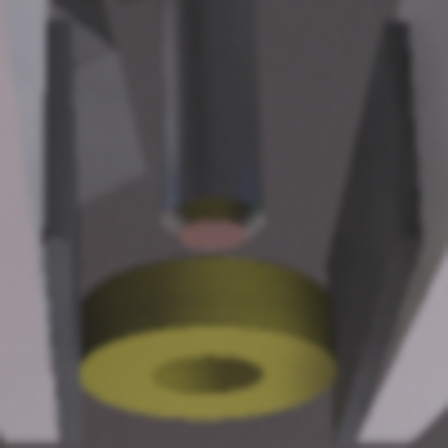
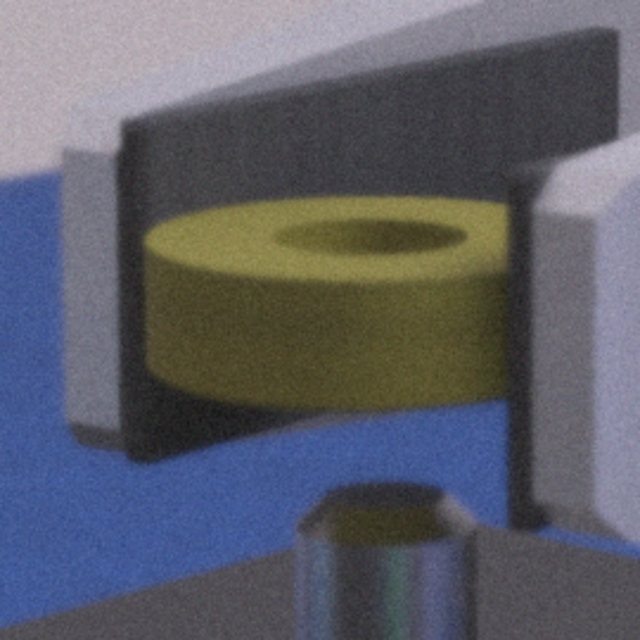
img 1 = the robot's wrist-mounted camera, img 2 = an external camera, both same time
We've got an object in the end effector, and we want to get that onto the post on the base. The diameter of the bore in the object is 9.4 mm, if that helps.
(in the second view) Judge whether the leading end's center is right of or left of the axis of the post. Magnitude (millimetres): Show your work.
Leading end at (371, 364), post at (385, 494)
Gap along the axis ≈ 6.4 mm
Pushed straight on, it lands at (371, 493)
Its miss has a component of 14.2 px left
Scale that way ≈ 20.81 px/mm
Offset = 14.2 / 20.81 = 0.7 mm
So: 0.7 mm left

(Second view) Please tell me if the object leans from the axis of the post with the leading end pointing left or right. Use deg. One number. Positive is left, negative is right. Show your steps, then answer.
Leading end at (371, 364)
10 mm back along its center line: (370, 158)
If it were straight, that would be at (370, 158)
The difference has a component of 0.0 px right
At about 21.11 px/mm, that's 0.0 / 21.11 = 0.0 mm
Its back end leans asin(0.0 / 10) = 0° that way
So: 0

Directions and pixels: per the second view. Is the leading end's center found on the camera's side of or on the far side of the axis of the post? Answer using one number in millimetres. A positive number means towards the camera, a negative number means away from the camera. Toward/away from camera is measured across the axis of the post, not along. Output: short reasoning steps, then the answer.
The second view: leading end at (371, 364), post at (385, 494)
The first view: leading end at (206, 306), post at (213, 235)
Let g be the gap along the axis, d the offset away from the second view's camera, and s the offset to the right in the second view
s ≈ -0.7 mm
In the second view it looks 6.3 mm out along the axis: 0.97 g + 0.24 d = 6.3
In the first view it looks 5.9 mm out along the axis: 0.91 g - 0.34 d - 0.24 s = 5.9
Solving: g = 6.4 mm, d = 0.3 mm
So: -0.3
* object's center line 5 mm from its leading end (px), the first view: (207, 361)
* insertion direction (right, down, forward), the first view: [0.00, -0.93, 0.38]
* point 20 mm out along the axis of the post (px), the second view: (384, 84)
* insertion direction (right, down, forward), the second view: [-0.02, 0.98, 0.18]
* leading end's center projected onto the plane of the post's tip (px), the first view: (205, 237)
